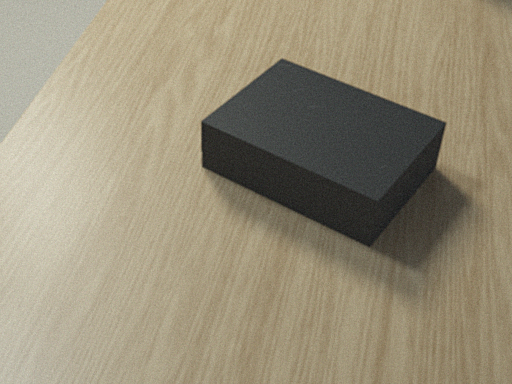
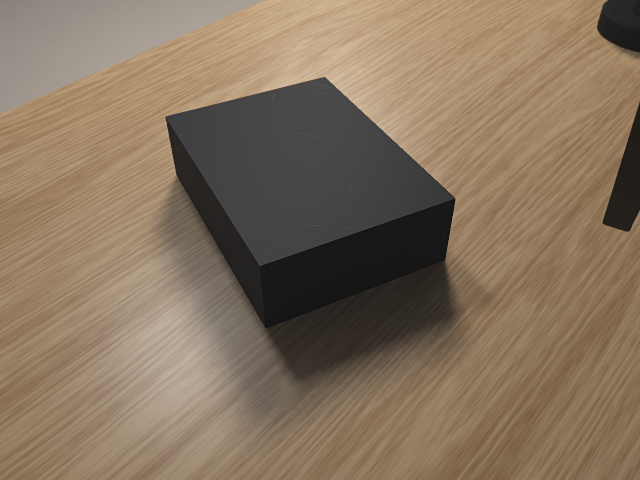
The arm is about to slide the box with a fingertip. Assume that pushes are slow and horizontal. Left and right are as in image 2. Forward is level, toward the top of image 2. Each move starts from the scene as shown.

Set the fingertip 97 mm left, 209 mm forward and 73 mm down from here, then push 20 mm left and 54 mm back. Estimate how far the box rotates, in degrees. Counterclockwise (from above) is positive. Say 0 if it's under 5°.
16

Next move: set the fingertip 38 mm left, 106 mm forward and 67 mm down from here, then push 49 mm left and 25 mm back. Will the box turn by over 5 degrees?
Yes

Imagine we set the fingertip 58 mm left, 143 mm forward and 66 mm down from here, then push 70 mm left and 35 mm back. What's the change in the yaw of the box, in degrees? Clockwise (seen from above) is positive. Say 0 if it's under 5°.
0

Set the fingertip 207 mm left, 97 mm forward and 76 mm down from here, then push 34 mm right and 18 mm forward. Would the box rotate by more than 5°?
Yes.

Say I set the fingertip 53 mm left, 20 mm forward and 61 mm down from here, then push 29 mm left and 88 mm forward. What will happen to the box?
It slides, and turns counterclockwise by about 25° (seen from above).

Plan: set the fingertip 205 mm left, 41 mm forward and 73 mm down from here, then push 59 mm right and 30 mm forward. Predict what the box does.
It slides, and turns counterclockwise by about 15° (seen from above).

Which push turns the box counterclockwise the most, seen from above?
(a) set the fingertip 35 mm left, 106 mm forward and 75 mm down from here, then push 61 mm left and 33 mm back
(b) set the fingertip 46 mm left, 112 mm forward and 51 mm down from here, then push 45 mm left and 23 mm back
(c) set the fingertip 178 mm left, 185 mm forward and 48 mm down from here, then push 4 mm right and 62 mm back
(c)

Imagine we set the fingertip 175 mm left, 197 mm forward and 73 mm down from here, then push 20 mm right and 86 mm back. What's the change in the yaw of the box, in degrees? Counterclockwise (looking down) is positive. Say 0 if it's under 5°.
22

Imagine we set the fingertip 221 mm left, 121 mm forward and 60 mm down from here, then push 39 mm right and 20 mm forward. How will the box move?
It slides, and turns clockwise by about 15° (seen from above).

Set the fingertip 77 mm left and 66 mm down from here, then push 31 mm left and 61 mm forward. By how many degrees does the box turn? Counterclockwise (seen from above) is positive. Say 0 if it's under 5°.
0

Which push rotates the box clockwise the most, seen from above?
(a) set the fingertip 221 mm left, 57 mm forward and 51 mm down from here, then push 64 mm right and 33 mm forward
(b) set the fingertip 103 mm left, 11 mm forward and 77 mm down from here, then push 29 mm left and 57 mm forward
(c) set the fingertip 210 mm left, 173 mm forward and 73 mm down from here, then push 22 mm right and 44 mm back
(b)

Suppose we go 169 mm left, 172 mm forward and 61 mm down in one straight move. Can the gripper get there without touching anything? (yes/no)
no
